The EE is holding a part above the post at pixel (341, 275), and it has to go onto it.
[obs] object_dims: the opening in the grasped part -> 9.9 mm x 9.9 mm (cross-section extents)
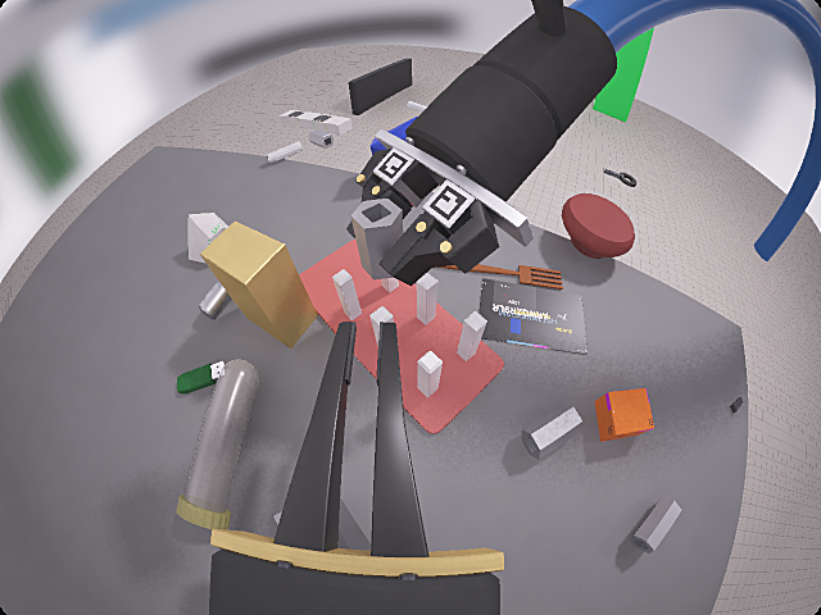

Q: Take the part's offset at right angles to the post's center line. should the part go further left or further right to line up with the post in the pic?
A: further left
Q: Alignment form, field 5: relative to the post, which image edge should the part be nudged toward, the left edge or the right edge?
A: Left edge
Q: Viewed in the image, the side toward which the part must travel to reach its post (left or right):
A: Left
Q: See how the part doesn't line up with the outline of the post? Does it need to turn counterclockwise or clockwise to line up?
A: counterclockwise
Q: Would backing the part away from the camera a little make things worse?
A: No
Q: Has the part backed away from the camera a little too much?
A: No
